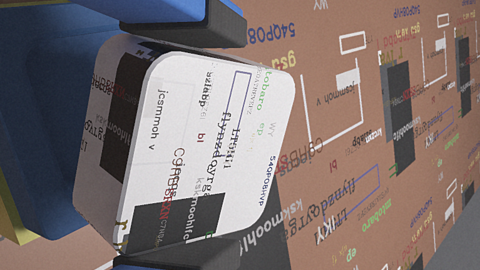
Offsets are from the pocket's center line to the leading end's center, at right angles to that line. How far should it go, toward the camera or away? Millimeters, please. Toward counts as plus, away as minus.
-4.2 mm

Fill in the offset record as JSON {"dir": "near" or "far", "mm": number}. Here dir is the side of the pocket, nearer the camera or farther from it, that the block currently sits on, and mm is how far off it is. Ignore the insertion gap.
{"dir": "near", "mm": 4.2}

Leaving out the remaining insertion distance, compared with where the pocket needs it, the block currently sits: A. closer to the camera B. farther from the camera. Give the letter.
A

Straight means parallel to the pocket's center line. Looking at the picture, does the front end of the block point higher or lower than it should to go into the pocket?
higher

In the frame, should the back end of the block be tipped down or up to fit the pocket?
up

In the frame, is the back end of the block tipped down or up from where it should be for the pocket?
down

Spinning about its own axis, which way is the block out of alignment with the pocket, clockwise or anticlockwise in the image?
It's out clockwise.

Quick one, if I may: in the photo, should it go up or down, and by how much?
Up, 7.3 mm

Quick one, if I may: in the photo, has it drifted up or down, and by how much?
Down, 7.3 mm
